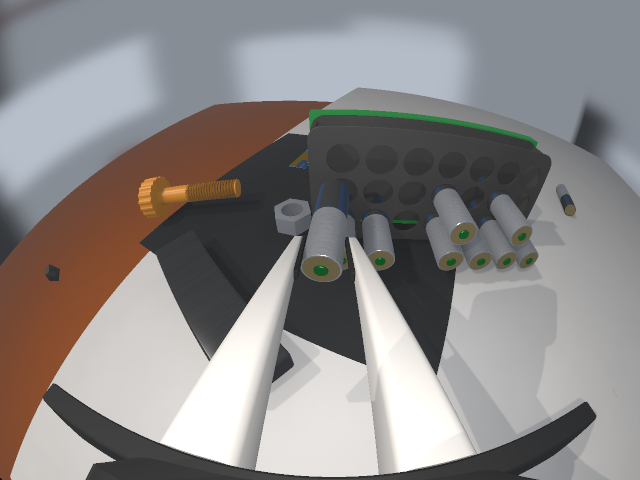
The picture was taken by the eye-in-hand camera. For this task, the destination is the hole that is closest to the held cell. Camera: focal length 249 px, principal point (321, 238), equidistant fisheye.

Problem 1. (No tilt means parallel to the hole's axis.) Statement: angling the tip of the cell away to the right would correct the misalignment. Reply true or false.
false

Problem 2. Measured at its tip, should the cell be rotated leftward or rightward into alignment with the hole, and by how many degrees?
Leftward, 3.9°

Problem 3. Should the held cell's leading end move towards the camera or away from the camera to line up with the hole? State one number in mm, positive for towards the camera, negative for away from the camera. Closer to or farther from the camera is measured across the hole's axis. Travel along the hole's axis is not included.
-4.0

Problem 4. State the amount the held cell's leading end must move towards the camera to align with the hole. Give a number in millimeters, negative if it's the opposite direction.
-4.0

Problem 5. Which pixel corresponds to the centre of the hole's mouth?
(342, 191)

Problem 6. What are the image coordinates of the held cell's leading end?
(334, 192)

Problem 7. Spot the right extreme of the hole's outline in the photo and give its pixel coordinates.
(357, 191)

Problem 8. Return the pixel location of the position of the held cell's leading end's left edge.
(319, 191)

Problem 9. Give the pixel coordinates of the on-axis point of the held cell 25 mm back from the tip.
(330, 214)

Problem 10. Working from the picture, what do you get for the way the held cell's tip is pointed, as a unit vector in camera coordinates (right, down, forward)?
[0.13, -0.68, 0.72]

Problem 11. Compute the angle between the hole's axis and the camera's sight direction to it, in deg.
32.5

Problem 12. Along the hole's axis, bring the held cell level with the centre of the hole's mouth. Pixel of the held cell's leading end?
(334, 186)
